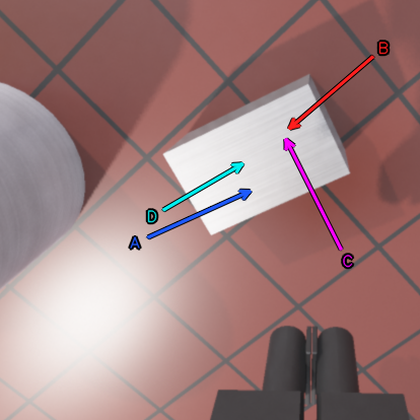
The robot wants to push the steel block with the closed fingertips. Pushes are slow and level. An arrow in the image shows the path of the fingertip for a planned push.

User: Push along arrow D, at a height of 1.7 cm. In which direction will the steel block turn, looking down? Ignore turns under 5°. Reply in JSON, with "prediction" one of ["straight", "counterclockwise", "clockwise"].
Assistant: {"prediction": "straight"}

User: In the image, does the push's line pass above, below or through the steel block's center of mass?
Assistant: Through it

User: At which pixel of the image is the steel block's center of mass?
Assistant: (261, 151)

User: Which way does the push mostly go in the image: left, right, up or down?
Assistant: right

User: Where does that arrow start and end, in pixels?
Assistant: From (163, 209) to (241, 164)
